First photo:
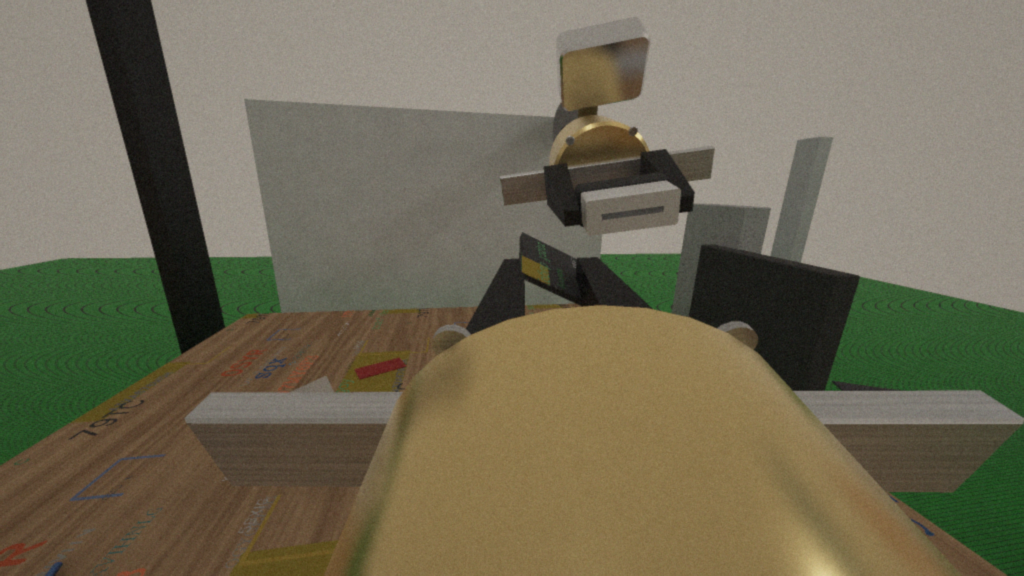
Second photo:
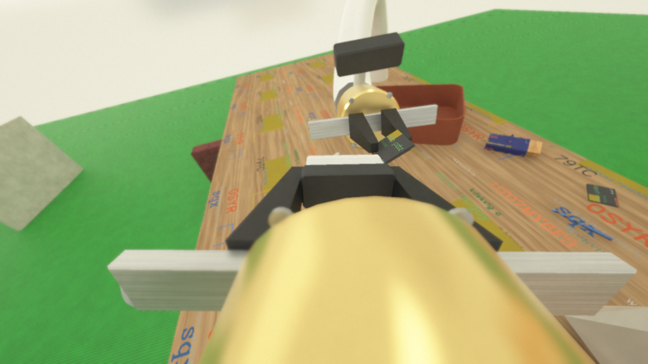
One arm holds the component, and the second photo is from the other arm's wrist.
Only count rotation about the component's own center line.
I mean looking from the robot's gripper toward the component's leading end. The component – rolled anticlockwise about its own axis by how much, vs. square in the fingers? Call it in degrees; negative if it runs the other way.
-29
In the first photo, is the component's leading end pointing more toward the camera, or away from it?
away
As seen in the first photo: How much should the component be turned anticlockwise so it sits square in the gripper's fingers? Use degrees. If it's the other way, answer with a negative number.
29
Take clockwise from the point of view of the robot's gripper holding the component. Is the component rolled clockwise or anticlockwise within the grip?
clockwise
